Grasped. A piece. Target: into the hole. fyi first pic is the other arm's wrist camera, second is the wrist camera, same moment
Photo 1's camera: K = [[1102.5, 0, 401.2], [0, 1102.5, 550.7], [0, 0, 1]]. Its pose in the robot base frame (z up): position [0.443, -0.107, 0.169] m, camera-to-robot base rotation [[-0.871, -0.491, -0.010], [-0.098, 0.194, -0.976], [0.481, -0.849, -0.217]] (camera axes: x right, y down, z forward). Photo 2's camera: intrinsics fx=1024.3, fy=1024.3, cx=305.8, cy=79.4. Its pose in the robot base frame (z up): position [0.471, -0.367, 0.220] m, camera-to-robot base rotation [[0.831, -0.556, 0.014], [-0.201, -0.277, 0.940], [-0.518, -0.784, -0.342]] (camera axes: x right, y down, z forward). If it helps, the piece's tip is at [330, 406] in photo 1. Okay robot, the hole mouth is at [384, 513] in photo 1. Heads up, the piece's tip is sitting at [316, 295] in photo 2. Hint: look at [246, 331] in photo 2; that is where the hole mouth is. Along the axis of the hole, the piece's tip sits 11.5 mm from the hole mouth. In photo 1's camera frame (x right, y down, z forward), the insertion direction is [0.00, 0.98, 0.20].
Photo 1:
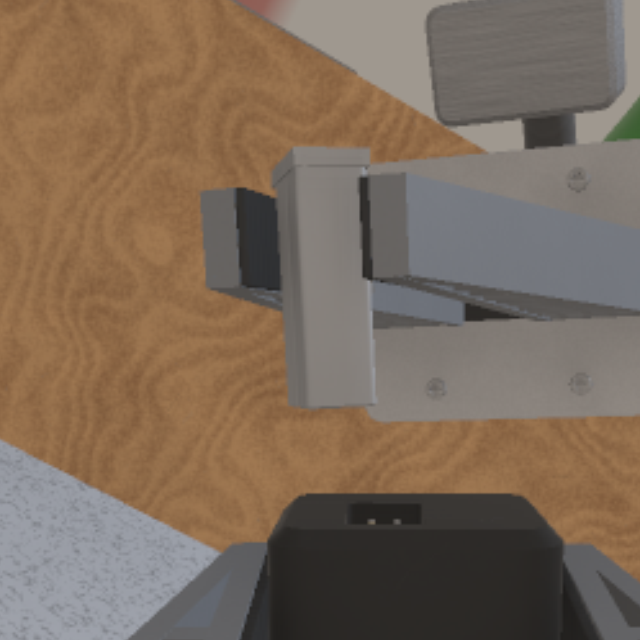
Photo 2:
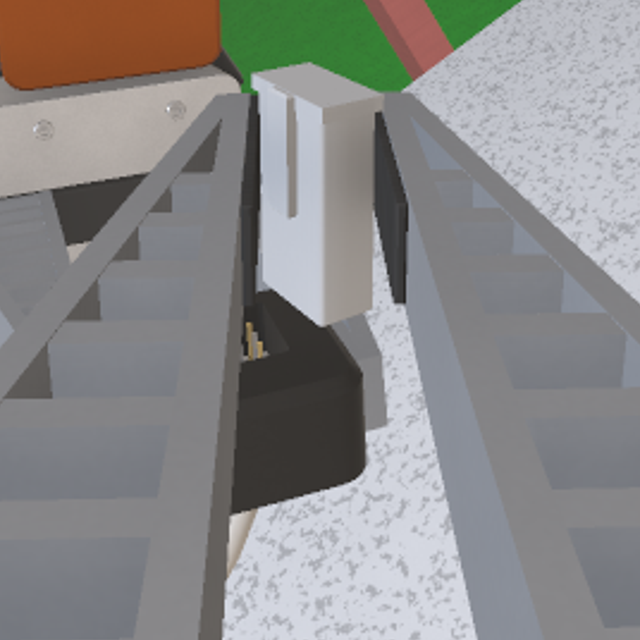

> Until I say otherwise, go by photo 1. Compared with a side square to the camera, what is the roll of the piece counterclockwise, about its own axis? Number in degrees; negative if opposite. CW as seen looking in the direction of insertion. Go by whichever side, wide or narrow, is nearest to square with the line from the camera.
+12

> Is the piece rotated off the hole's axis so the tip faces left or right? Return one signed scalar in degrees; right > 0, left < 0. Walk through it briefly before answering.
Tip at [330, 406]
20 mm back along its center line: [322, 243]
If it were straight, that would be at [329, 242]
The difference has a component of 7.3 px left
At about 8.13 px/mm, that's 7.3 / 8.13 = 0.9 mm
Its rear end leans asin(0.9 / 20) = 3° that way, so its tip points right
Final answer: +3

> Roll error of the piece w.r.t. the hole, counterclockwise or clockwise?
Counterclockwise

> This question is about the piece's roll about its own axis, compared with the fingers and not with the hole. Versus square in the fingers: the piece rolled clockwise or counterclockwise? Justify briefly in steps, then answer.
Across its tip, its midline runs from [297, 407] to [363, 404]
Square in the fingers, that would run from [299, 407] to [362, 405]
So it's rolled about 32° counterclockwise
Final answer: Counterclockwise

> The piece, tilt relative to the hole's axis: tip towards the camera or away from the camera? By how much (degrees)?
2 degrees towards

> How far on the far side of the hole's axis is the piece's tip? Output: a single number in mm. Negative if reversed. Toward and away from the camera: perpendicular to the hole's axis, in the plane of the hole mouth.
+14.0
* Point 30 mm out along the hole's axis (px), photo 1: [385, 246]
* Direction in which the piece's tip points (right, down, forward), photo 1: [0.04, 0.98, 0.17]
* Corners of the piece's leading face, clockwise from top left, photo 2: [260, 280], [311, 264], [374, 310], [320, 329]
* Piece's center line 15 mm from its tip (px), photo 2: [315, 192]
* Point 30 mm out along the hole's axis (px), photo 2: [230, 141]
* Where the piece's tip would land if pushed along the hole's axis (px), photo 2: [320, 369]
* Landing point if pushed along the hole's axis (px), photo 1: [331, 495]
